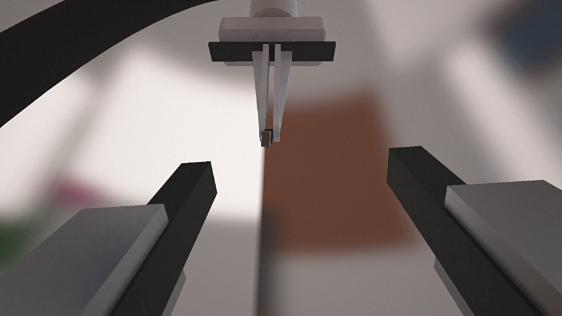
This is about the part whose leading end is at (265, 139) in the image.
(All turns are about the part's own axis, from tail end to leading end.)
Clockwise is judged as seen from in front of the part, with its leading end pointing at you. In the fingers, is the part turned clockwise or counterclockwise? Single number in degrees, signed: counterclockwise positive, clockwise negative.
-2
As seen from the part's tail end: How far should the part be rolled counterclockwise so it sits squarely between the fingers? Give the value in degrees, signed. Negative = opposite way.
-2
